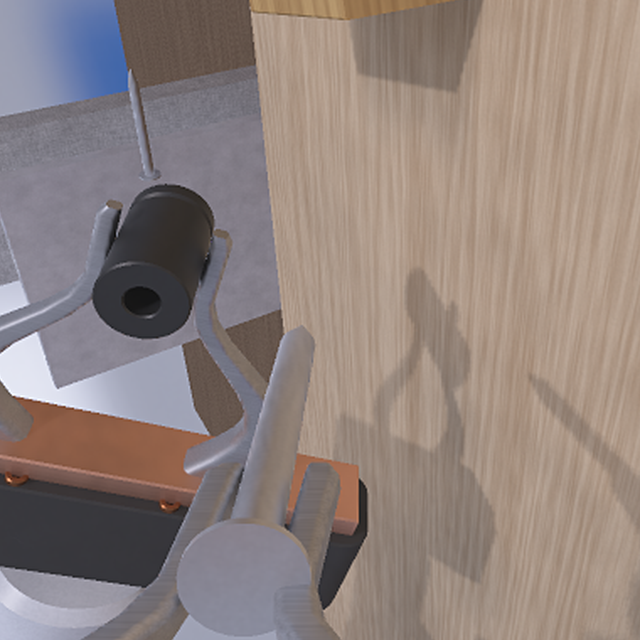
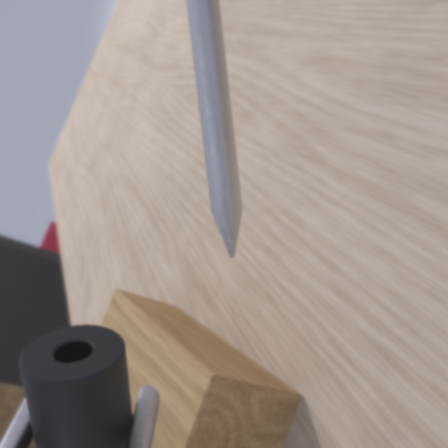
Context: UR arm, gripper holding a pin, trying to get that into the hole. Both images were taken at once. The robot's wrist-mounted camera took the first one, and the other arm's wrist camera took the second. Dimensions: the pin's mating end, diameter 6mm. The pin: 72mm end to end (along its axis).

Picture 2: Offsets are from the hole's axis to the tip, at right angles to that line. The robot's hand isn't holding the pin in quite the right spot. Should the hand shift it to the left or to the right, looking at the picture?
It should shift it to the left.

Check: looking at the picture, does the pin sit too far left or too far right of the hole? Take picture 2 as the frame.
Too far right

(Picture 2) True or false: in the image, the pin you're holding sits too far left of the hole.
False

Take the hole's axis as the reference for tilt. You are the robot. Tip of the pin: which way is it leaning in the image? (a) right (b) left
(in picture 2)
a

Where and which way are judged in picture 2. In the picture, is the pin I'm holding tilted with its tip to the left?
No

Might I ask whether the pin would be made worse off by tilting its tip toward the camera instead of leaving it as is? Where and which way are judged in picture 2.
Yes

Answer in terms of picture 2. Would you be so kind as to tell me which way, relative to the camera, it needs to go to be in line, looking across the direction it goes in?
Toward the camera
